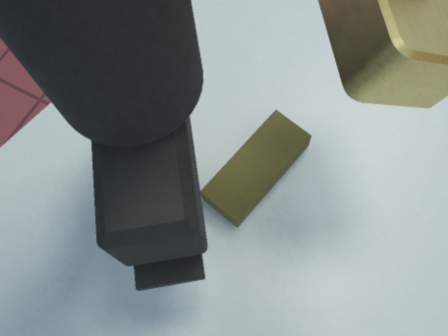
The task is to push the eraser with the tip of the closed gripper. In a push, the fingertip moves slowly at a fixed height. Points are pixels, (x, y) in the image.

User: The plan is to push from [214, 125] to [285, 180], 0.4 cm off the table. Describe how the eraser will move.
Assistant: It slides, and turns clockwise by about 40° (seen from above).
